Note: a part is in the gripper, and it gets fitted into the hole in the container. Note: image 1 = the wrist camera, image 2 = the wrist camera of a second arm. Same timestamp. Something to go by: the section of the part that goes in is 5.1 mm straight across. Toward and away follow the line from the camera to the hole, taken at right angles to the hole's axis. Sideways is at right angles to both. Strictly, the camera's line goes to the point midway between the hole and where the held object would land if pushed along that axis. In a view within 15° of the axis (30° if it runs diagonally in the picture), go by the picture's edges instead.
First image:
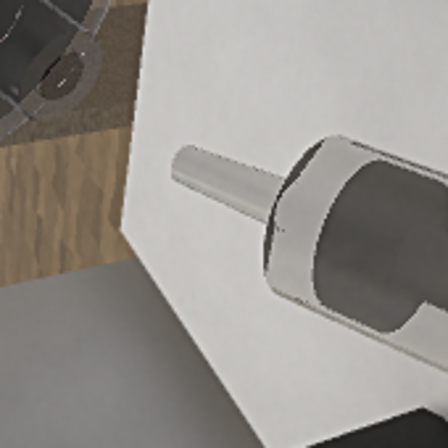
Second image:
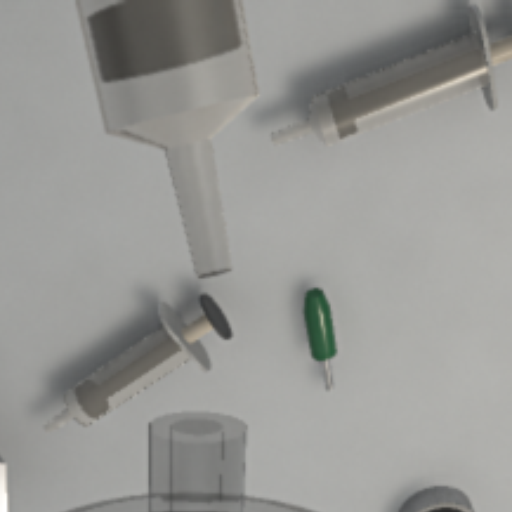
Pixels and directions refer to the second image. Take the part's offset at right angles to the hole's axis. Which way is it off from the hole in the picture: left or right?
Right

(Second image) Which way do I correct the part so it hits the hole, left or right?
left

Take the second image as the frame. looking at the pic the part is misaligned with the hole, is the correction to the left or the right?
to the left

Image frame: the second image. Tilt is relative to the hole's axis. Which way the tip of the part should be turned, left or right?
It should be turned to the left.

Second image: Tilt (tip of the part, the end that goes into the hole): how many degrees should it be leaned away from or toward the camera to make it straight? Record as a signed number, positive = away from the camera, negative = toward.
4.0°

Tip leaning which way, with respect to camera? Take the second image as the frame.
Toward the camera.

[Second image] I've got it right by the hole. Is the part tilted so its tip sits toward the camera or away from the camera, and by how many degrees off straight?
Tip toward the camera, 4.0°

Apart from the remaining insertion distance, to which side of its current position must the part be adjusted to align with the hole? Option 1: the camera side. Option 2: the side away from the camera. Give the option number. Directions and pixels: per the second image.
1

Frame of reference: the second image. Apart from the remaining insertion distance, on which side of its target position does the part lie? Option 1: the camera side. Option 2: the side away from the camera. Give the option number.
2

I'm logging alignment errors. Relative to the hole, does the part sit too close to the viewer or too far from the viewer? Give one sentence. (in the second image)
It sits too far from the viewer.
